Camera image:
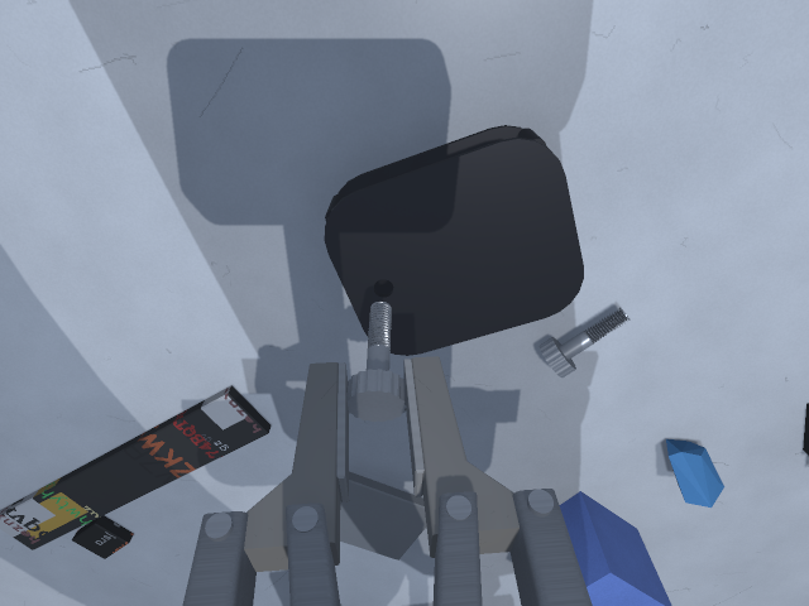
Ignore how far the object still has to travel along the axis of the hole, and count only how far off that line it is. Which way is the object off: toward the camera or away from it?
Toward the camera, 4.2 mm.
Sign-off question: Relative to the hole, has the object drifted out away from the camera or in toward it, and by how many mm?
In toward the camera, 4.2 mm
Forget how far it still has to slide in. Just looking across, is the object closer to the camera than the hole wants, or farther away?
closer
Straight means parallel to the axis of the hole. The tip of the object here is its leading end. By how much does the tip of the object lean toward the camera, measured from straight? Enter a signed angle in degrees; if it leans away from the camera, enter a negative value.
19°
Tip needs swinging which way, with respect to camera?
Away from the camera.
